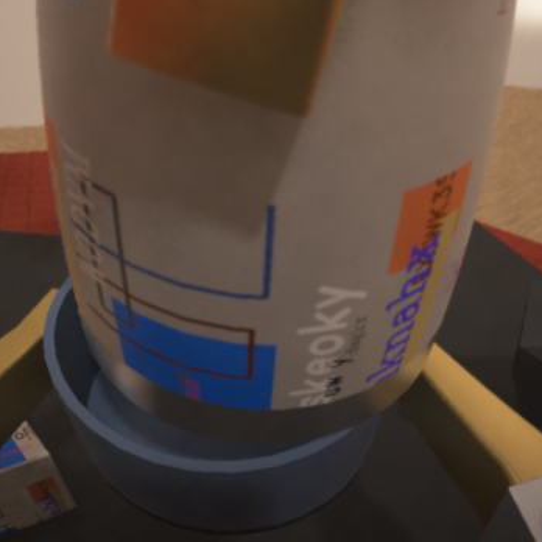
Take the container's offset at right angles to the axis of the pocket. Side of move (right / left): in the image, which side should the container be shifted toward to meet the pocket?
Left
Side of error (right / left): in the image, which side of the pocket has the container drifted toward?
Right
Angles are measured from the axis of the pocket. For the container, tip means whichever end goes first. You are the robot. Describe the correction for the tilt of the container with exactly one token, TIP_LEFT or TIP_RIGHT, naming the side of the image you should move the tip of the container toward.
TIP_RIGHT
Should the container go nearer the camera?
No
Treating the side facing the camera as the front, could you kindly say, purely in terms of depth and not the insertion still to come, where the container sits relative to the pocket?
In front of it
